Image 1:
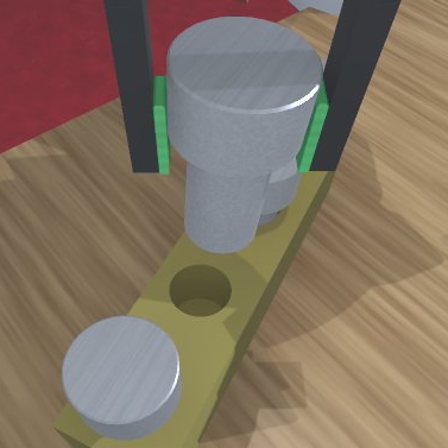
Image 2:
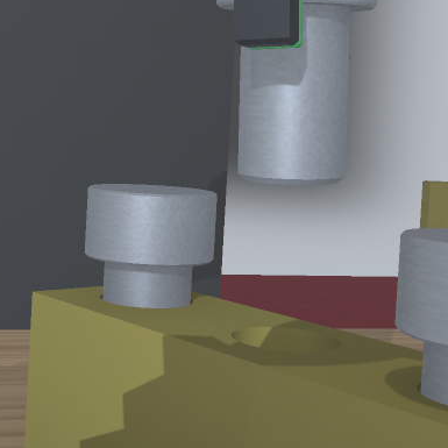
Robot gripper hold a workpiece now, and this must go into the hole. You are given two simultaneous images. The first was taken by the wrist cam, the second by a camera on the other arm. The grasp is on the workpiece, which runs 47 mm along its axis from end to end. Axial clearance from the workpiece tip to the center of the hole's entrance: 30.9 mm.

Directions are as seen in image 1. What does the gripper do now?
Swing the workpiece's top 3 degrees left, pivoting on its leading end. Shift the workpiece 5 mm left and 1 mm toward the camera. Then slide it straight in.
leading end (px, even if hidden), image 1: (219, 226)
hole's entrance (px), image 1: (200, 289)
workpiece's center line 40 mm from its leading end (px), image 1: (240, 95)
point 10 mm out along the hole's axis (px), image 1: (200, 272)
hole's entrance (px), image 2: (286, 338)
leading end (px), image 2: (291, 180)
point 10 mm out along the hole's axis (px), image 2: (289, 287)
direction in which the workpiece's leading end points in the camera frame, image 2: [-0.02, 1.00, 0.07]
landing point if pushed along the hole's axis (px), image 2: (281, 344)
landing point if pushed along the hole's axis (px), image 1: (215, 288)
